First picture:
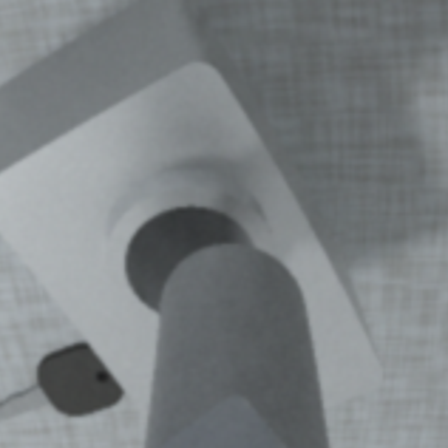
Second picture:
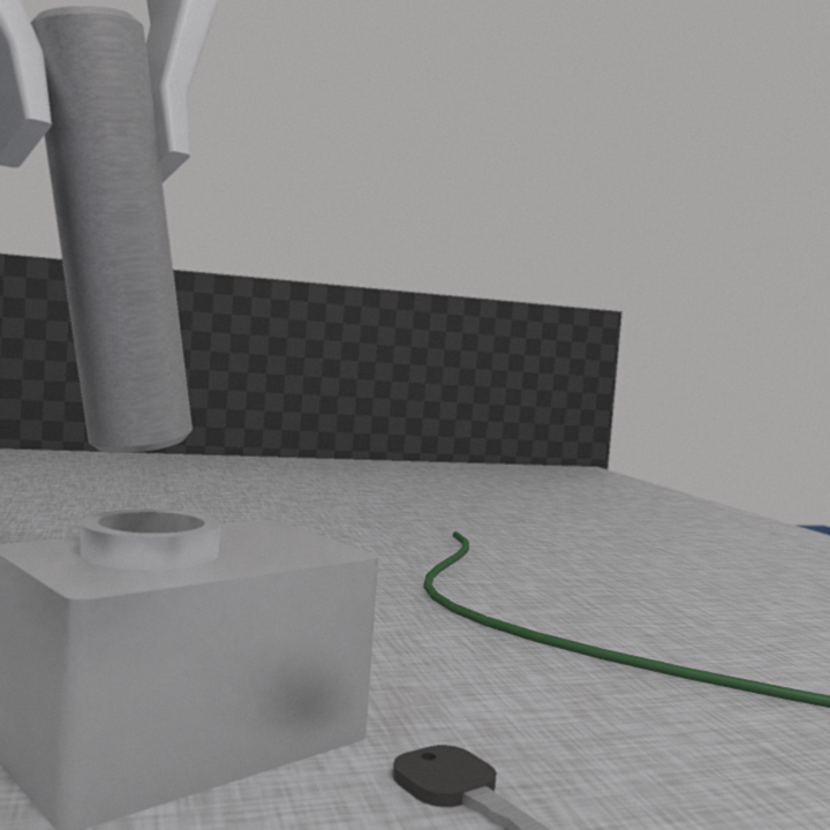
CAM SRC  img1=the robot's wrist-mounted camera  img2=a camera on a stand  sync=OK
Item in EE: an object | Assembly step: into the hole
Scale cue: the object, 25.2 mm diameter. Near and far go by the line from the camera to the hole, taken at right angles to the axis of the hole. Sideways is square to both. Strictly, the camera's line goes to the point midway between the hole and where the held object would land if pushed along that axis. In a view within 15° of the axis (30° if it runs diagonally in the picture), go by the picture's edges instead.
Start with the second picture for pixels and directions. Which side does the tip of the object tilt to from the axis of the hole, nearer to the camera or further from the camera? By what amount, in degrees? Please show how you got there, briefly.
If it were straight, the object would be seen about 83° from end-on
It's seen about 78° from end-on
Its tail end leans 83 - 78 = 5° nearer to the camera, so its tip points further from the camera
Answer: 5° further
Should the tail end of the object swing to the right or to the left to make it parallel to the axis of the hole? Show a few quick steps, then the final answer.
Tip at (142, 442)
50 mm back along its center line: (115, 242)
If it were straight, that would be at (152, 243)
The difference has a component of 36.0 px to the left
At about 4.28 px/mm, that's 36.0 / 4.28 = 8.4 mm
Its tail end leans asin(8.4 / 50) = 10° that way, so its tip points to the right
Answer: right
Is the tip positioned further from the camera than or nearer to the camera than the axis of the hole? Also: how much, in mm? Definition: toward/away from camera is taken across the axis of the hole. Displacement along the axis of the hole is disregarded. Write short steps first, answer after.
The second picture: tip at (142, 442), hole at (152, 522)
The first picture: tip at (233, 308), hole at (191, 265)
Let g be the gap along the axis, d the offset away from the second picture's camera, and s the offset to the right in the second picture
s ≈ -3.4 mm
In the second picture it looks 20.0 mm out along the axis: 0.98 g + 0.21 d = 20.0
In the first picture it looks 6.1 mm across the axis (right is positive): 1.0 d - 0.08 s = 6.1
Solving: g = 19.2 mm, d = 5.8 mm
Answer: 5.8 mm further
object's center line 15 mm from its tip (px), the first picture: (235, 350)
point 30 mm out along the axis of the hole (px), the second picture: (158, 402)
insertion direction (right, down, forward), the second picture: [-0.07, 0.99, 0.07]
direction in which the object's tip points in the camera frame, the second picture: [0.07, 0.98, 0.20]
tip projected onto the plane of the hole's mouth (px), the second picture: (138, 517)
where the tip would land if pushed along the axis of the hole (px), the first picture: (221, 249)
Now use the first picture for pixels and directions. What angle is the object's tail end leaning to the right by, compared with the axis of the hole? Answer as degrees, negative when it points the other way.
-4
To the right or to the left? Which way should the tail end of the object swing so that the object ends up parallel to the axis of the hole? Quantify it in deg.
4° right
